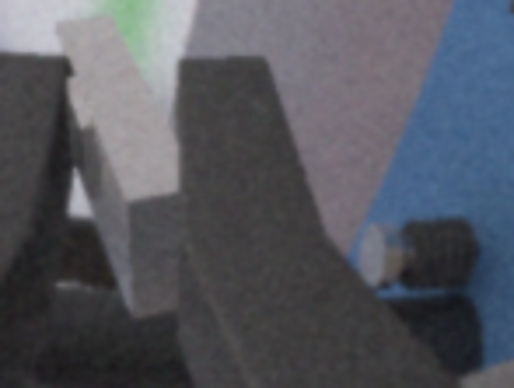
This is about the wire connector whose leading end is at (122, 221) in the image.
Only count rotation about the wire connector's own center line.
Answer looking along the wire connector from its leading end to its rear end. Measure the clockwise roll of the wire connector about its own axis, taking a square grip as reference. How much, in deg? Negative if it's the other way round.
+18

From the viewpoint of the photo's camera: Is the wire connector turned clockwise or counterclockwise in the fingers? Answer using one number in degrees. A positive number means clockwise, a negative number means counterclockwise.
-18
